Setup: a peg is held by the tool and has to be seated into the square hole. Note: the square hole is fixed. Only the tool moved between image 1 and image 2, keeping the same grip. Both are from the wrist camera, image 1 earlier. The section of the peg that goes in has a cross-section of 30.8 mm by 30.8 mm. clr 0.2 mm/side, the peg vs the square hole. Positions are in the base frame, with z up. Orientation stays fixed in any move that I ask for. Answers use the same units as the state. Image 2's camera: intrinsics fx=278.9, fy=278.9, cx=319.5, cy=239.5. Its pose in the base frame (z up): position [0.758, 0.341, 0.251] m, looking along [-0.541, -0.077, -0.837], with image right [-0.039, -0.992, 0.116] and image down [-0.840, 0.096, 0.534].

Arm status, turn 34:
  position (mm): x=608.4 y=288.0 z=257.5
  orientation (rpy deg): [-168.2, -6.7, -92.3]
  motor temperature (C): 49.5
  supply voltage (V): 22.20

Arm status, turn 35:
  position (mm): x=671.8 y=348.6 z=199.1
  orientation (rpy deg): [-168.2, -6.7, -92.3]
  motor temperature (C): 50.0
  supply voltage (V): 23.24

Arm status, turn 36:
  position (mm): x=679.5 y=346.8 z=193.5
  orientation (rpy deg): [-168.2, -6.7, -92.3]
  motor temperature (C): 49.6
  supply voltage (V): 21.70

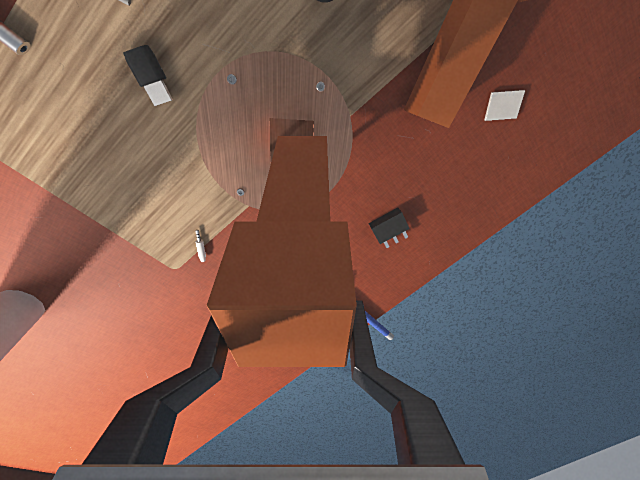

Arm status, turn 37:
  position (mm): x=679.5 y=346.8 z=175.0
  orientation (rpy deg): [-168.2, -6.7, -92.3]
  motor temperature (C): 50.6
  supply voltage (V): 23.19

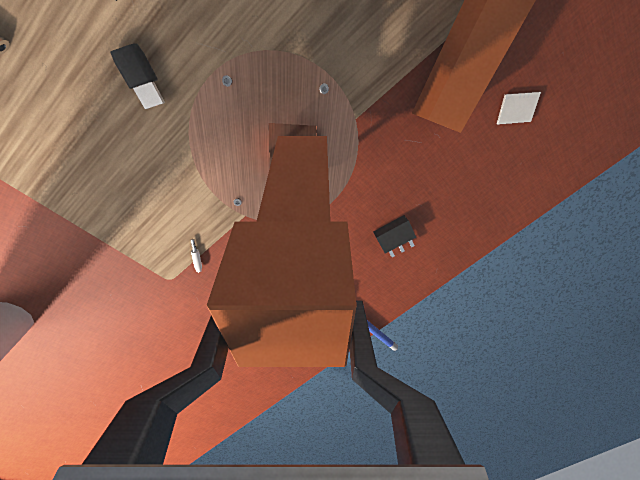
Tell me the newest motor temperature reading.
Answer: 50.6 C
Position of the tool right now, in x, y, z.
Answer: x=679.5 y=346.8 z=175.0
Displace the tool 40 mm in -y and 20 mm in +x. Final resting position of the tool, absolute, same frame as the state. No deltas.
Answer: x=699.5 y=306.8 z=175.0
